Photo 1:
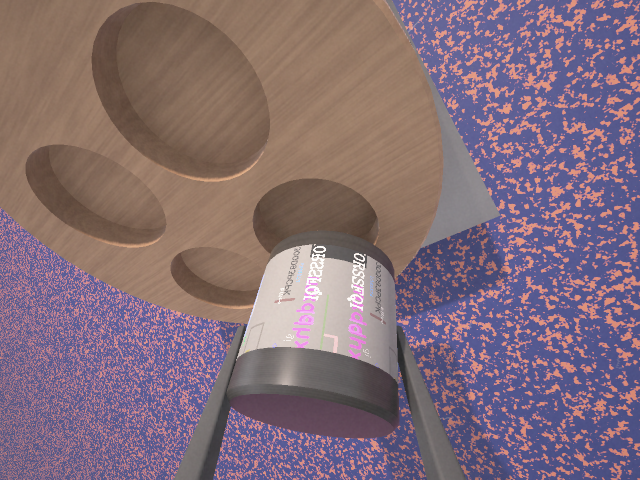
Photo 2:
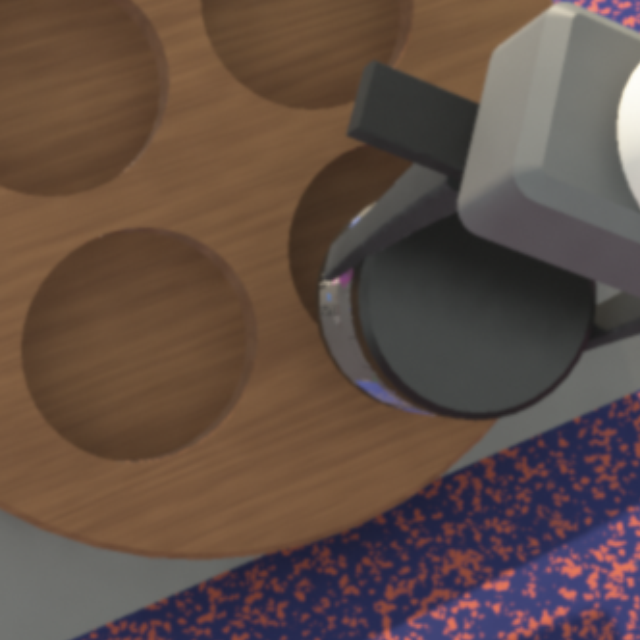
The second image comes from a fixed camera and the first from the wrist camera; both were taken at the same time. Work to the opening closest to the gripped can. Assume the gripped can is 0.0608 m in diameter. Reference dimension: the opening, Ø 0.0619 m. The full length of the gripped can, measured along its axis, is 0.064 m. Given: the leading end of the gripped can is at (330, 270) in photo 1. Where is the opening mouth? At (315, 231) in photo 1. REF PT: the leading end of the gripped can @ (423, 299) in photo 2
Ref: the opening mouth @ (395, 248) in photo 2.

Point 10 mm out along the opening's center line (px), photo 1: (313, 246)
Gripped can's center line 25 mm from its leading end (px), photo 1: (324, 317)
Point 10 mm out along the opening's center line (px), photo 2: (406, 245)
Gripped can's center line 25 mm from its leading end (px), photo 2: (444, 297)
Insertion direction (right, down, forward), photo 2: [-0.41, 0.19, 0.89]
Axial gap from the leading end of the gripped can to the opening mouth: 13.5 mm
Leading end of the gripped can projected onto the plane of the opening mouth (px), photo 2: (409, 301)
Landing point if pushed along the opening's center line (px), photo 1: (331, 250)

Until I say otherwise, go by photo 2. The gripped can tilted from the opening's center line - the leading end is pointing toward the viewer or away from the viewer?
Away

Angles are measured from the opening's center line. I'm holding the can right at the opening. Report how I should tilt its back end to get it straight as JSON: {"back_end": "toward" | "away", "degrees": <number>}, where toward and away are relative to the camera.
{"back_end": "away", "degrees": 4}

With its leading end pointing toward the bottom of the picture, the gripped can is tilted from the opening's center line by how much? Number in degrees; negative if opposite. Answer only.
-1

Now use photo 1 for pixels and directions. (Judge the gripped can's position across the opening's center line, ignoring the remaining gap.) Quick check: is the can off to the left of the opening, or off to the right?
It's off to the right.

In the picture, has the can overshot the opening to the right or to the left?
It has overshot to the right.

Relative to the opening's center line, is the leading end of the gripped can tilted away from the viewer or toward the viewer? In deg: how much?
Toward, 3°

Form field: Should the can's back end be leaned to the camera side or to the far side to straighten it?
The back end should be leaned 3° to the camera side.
